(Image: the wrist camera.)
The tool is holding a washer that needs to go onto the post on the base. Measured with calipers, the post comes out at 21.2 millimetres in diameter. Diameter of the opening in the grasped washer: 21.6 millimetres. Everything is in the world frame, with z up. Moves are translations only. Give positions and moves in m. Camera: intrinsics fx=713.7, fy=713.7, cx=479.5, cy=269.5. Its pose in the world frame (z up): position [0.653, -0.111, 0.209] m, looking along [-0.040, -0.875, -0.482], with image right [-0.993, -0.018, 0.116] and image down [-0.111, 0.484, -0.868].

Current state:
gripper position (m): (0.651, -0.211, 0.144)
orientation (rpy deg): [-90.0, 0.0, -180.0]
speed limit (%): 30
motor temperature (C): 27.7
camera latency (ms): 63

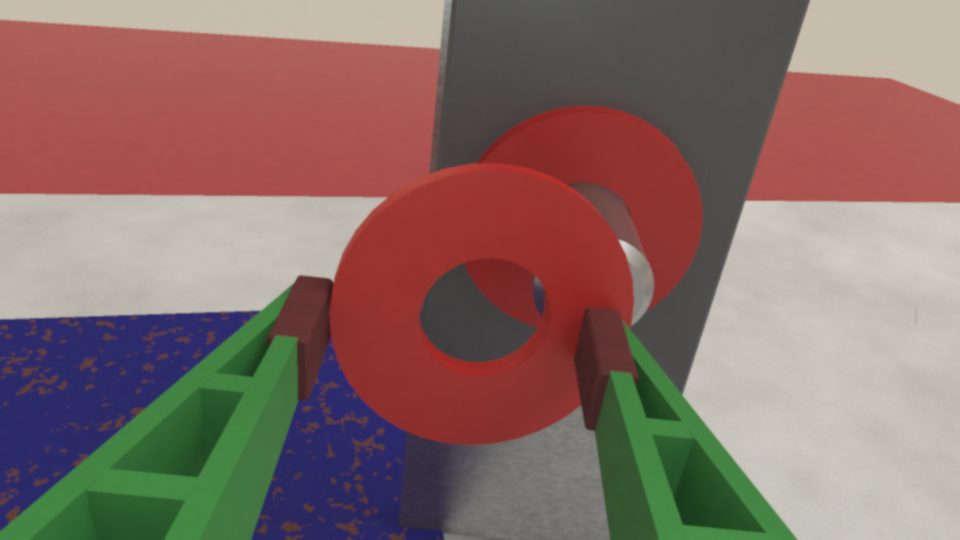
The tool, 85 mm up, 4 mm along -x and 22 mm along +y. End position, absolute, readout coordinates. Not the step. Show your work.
Now at (0.651, -0.211, 0.144)
Move by (-0.004, 0.022, 0.085)
x: 0.651 - 0.004 = 0.647
y: -0.211 + 0.022 = -0.189
z: 0.144 + 0.085 = 0.229
=> (0.647, -0.189, 0.229)
